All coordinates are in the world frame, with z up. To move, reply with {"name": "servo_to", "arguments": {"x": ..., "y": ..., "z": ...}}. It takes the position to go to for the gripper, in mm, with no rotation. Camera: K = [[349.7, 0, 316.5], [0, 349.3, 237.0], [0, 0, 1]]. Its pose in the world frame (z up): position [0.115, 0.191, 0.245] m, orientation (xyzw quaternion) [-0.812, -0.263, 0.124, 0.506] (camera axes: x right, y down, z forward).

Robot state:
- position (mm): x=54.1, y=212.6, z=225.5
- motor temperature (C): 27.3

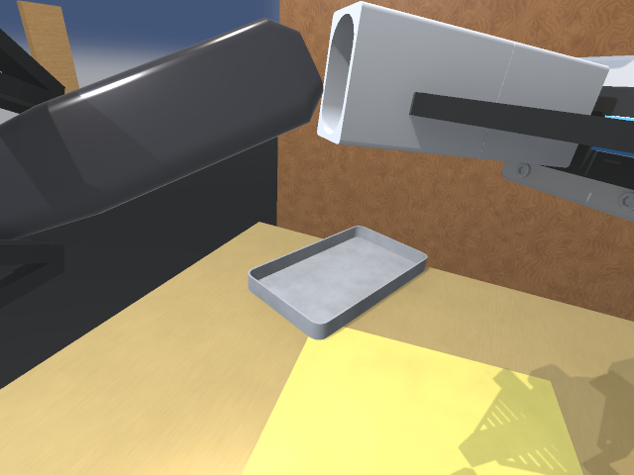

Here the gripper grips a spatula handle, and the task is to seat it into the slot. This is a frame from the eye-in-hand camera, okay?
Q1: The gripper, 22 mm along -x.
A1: {"name": "servo_to", "arguments": {"x": 32.1, "y": 212.6, "z": 225.5}}
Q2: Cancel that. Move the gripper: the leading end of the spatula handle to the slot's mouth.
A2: {"name": "servo_to", "arguments": {"x": 49.1, "y": 229.7, "z": 222.9}}
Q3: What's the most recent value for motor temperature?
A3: 27.3 C
